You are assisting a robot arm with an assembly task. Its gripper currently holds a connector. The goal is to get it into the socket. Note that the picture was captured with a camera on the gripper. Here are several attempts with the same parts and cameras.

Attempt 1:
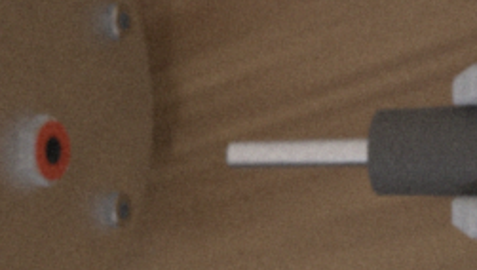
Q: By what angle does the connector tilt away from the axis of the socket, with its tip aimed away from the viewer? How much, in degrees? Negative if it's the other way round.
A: -1
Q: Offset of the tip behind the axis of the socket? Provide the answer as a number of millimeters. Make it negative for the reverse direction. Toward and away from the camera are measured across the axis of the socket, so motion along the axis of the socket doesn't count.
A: +0.9

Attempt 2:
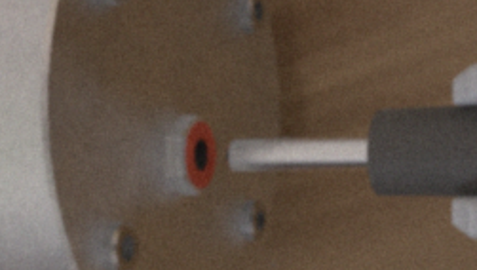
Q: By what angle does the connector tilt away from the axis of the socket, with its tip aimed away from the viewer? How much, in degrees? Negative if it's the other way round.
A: 0
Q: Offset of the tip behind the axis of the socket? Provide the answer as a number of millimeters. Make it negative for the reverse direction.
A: +0.1

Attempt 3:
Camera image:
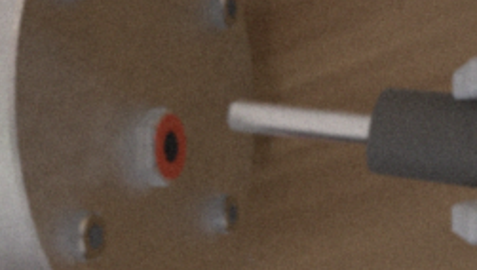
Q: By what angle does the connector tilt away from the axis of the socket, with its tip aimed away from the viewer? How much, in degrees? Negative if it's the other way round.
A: 0
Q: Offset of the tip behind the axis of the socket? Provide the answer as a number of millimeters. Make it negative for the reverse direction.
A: +0.5

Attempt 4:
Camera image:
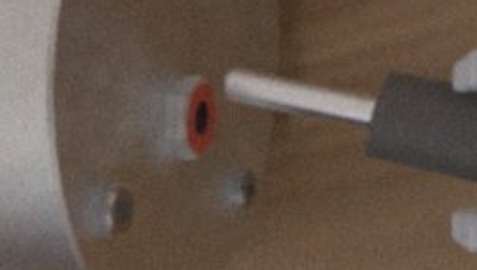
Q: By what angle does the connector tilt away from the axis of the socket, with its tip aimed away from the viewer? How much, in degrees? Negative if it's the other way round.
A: -5
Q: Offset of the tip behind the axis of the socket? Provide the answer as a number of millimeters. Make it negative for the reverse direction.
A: +0.7

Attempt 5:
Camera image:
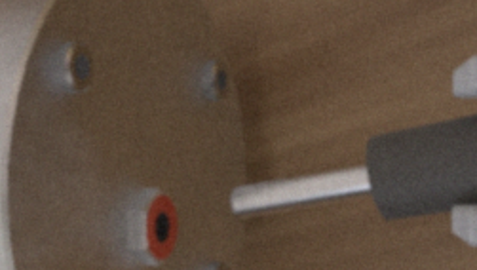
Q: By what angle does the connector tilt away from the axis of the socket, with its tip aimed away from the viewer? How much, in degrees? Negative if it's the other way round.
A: +2
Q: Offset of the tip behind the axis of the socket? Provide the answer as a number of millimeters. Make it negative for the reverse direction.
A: -0.1
